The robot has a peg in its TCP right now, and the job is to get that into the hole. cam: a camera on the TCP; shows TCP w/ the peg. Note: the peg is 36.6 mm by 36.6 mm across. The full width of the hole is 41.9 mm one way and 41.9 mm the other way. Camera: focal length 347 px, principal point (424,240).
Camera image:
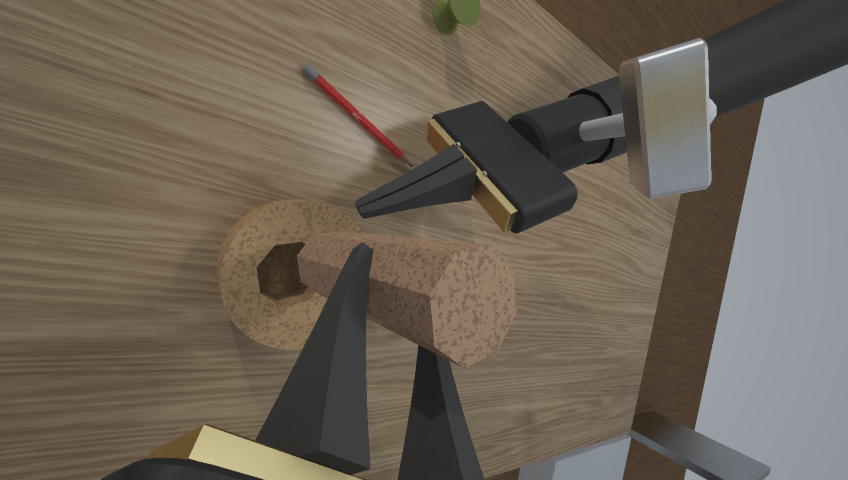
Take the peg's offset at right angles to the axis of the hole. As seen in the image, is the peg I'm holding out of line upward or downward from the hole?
upward
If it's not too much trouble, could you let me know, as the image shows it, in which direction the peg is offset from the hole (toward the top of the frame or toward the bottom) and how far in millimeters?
Toward the top of the frame, 12.0 mm
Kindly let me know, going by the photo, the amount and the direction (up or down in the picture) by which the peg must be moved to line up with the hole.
Down, 12.0 mm
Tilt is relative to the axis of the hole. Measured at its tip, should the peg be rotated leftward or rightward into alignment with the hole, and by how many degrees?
Rightward, 3°
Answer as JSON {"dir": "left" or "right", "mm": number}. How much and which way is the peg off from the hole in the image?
{"dir": "right", "mm": 14.2}
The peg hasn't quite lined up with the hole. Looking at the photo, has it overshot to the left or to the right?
It has overshot to the right.
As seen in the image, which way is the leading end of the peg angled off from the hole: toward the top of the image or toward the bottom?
bottom
